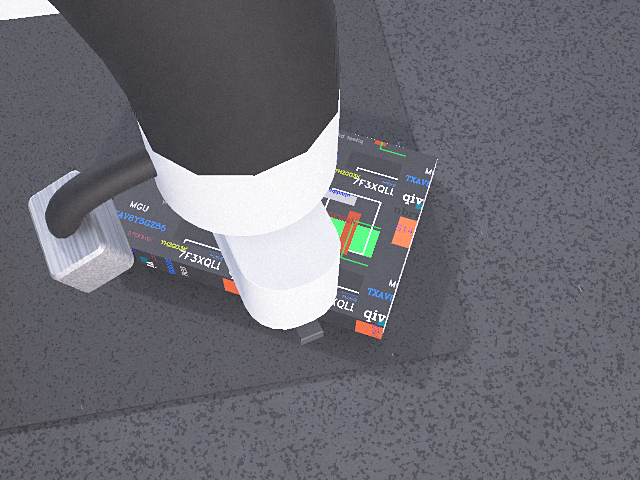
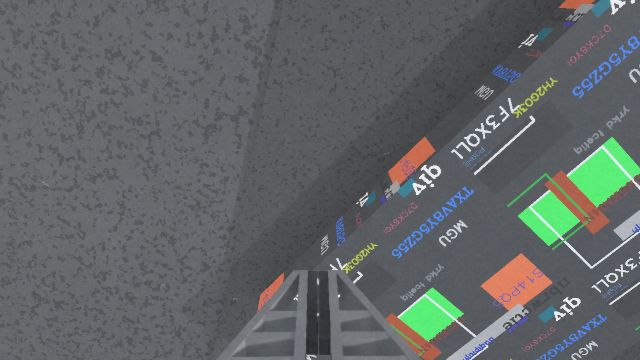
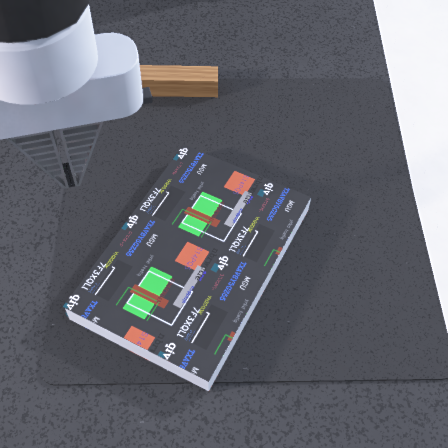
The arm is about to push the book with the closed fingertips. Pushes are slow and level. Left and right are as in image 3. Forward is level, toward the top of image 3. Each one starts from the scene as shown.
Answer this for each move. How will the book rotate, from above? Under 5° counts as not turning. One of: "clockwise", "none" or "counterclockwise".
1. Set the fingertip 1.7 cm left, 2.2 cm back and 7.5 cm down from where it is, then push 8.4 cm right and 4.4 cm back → counterclockwise
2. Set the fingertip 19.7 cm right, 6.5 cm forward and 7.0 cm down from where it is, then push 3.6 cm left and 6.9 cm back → clockwise
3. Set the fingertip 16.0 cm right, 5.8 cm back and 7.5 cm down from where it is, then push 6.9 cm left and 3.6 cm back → clockwise
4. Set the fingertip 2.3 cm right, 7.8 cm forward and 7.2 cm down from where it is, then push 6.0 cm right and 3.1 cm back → clockwise
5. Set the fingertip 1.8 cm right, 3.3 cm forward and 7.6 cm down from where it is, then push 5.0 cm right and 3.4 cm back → none
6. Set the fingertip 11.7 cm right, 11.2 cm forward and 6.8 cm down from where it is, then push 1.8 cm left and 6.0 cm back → none
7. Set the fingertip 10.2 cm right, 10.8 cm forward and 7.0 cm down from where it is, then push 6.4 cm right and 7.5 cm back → clockwise
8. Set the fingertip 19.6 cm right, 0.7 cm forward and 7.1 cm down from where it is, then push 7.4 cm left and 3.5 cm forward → counterclockwise
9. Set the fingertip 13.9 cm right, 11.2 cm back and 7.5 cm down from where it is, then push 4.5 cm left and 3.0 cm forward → clockwise
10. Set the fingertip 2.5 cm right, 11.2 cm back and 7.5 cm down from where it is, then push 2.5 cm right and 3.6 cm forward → none
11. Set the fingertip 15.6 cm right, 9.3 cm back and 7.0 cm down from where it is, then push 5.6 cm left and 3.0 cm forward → clockwise
